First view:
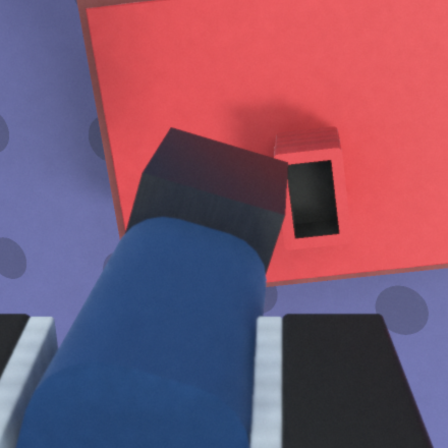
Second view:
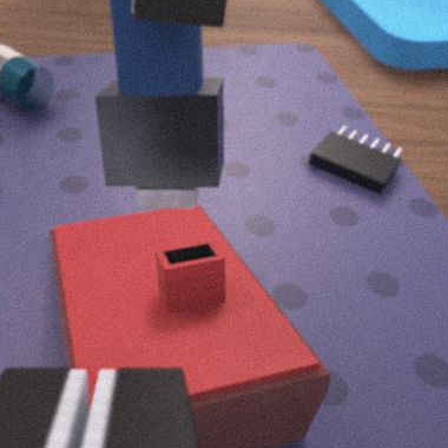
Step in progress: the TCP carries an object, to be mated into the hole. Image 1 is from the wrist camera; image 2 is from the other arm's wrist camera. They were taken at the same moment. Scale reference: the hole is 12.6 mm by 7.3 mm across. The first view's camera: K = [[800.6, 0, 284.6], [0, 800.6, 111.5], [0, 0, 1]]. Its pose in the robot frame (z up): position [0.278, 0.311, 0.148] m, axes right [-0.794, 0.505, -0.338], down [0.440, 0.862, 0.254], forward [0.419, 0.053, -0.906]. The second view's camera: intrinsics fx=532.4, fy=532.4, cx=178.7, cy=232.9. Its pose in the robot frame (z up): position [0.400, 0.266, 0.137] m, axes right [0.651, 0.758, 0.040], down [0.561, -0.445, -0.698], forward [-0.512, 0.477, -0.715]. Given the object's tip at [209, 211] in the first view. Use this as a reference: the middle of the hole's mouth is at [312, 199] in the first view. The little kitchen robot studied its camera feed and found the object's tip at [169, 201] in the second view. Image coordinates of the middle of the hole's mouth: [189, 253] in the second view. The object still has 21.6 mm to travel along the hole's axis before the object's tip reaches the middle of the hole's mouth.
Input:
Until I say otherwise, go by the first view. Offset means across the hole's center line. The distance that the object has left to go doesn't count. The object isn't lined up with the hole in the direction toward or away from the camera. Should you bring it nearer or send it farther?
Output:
Farther
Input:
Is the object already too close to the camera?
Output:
Yes
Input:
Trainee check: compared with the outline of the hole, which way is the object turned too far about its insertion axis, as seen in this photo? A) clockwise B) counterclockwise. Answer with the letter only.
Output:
A
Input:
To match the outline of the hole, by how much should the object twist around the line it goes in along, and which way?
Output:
Anticlockwise, 24°.
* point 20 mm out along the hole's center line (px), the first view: [315, 249]
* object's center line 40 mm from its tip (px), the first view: [157, 379]
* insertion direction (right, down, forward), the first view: [0.02, -0.23, 0.97]
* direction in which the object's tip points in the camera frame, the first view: [0.02, -0.23, 0.97]
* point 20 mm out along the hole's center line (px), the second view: [186, 182]
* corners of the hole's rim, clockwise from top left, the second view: [162, 251], [208, 243], [217, 256], [169, 264]
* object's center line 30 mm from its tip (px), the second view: [160, 58]
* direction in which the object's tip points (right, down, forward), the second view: [0.05, 0.89, 0.46]
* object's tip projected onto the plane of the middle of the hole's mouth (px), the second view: [174, 285]
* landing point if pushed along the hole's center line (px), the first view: [224, 163]
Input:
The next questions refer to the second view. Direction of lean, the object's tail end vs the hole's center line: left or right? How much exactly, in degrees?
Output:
0°
